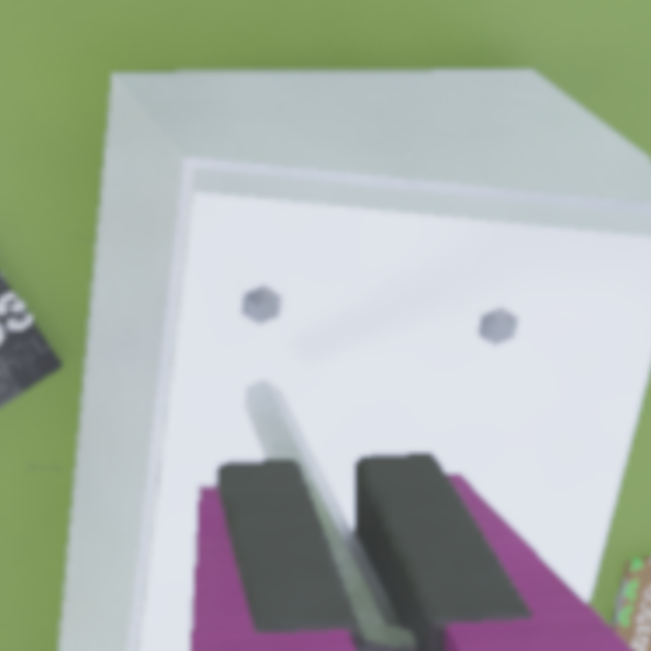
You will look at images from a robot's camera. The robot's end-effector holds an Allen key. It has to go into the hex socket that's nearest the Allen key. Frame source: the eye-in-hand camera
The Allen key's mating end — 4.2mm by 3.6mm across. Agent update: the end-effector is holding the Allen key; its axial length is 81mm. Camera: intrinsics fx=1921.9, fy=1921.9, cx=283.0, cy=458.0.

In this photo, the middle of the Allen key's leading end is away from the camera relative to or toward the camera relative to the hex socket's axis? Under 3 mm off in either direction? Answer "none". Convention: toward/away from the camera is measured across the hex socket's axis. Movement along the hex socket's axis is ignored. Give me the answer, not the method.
away
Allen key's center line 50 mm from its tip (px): (325, 536)

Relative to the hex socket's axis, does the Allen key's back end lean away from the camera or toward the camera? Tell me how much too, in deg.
toward, 16°
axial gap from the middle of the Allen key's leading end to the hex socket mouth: 11.3 mm

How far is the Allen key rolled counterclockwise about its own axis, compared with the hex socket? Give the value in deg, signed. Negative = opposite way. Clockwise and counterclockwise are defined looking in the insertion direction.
-1
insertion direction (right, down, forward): [-0.07, -0.51, 0.86]
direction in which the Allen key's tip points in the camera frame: [-0.11, -0.25, 0.96]
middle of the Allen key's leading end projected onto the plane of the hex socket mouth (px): (256, 346)
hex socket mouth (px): (261, 304)

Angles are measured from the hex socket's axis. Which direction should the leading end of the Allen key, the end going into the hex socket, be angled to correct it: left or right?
right

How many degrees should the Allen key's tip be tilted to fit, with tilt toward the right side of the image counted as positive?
4°
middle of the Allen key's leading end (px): (262, 397)
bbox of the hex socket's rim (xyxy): [240, 285, 282, 324]
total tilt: 17°
